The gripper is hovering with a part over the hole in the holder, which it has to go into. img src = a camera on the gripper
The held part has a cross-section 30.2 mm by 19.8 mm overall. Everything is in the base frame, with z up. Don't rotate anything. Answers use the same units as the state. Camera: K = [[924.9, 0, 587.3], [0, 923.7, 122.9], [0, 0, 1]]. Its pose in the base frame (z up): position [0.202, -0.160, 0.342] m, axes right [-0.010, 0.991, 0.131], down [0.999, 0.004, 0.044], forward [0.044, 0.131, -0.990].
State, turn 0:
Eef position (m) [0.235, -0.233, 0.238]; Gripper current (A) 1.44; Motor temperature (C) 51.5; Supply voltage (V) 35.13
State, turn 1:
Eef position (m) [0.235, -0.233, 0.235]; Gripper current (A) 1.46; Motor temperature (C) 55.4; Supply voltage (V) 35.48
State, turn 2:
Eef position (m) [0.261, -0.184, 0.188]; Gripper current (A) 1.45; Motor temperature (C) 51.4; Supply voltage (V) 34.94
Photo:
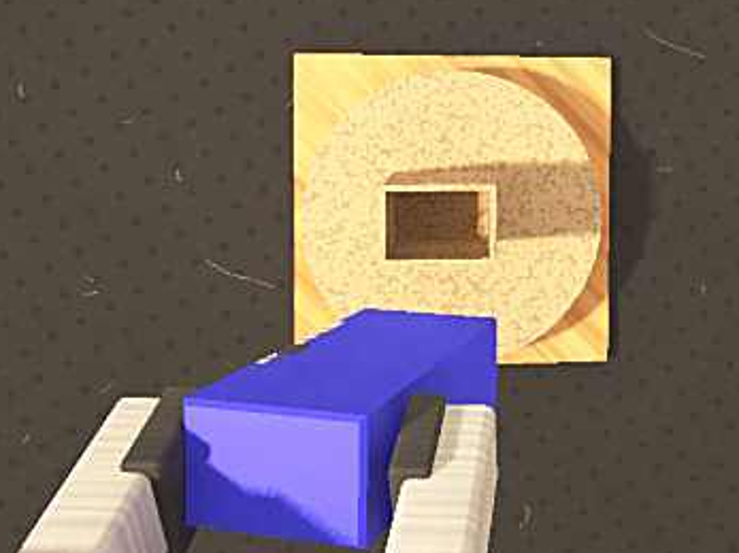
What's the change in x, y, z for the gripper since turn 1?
[0.026, 0.049, -0.047]

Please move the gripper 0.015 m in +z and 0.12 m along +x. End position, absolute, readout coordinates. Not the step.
[0.381, -0.184, 0.203]
